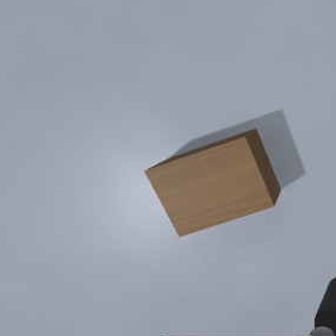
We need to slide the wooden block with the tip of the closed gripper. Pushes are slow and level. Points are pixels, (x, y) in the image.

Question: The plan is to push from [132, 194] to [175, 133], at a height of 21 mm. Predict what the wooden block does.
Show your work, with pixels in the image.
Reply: In the image, it goes mostly up.
The center of mass is at [218, 181]. Projected to the push's height, it's at [215, 184].
The push's line passes left of the center of mass.
Pushing up, left of the center of mass, turns it clockwise.
Answer: It slides, and turns clockwise by about 40° (seen from above).
